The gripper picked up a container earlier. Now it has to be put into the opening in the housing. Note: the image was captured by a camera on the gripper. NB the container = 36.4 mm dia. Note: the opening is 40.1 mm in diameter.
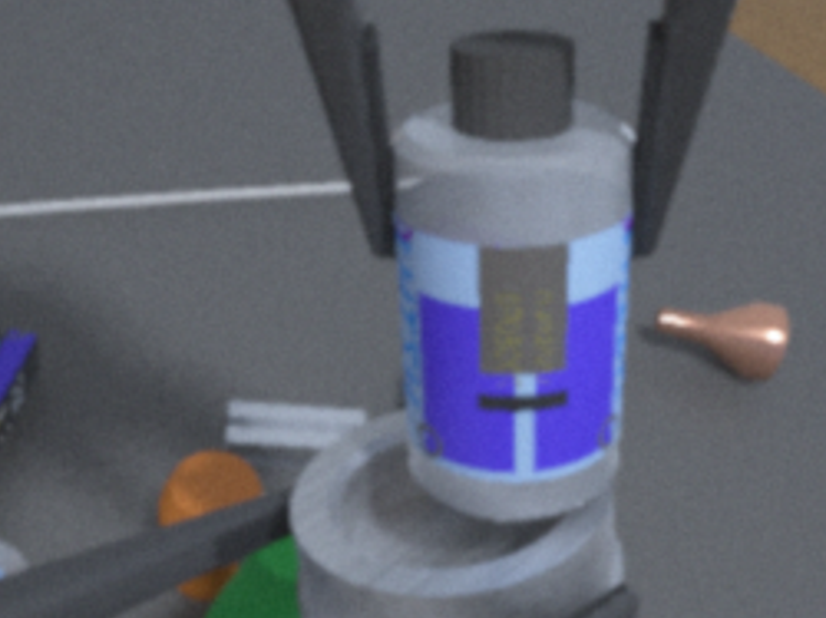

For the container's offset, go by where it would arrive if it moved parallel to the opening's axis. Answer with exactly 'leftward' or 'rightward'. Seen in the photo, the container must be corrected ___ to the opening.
leftward
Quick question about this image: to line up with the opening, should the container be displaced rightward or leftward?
It should be displaced leftward.
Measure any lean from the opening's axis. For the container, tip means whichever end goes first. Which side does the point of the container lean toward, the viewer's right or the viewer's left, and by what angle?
The viewer's left, 3.2°
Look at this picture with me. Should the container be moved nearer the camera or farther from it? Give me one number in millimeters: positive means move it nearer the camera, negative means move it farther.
+3.4 mm
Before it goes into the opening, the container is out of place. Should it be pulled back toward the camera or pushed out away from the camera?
Pulled back
